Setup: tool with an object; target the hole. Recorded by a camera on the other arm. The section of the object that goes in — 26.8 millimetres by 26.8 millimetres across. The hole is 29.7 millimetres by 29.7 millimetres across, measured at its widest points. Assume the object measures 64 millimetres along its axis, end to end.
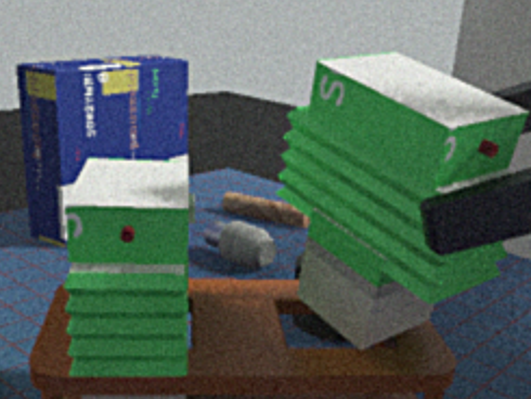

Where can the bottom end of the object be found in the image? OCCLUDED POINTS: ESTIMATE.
(362, 309)

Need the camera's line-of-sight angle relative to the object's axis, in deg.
55°

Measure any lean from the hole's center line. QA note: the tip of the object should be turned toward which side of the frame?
Right

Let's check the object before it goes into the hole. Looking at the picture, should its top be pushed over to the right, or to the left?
Left

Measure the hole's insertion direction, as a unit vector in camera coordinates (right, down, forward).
[-0.07, 0.91, 0.42]

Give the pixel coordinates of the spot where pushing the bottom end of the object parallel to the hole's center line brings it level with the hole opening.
(360, 322)

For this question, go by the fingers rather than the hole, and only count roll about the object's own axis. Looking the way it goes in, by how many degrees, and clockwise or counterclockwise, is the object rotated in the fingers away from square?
It's rotated 32° counterclockwise away from square.

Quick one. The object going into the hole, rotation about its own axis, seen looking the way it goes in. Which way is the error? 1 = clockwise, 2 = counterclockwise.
2

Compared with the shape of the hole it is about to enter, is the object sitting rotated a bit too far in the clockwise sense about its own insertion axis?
No

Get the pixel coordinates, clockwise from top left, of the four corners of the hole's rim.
(275, 298), (371, 299), (398, 346), (288, 346)

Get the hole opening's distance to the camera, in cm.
19.5 cm

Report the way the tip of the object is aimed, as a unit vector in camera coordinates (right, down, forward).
[-0.13, 0.80, 0.58]

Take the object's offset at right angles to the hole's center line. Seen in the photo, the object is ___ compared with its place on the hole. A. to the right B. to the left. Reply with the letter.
A

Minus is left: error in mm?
8 mm

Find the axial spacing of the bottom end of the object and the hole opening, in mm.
4 mm

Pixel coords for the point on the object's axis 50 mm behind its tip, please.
(404, 144)

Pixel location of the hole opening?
(333, 321)

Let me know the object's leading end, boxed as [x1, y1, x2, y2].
[299, 275, 425, 349]

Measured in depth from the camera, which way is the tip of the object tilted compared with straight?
Away from the camera

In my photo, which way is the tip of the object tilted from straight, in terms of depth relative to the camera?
Away from the camera

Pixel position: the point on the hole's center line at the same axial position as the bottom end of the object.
(334, 309)
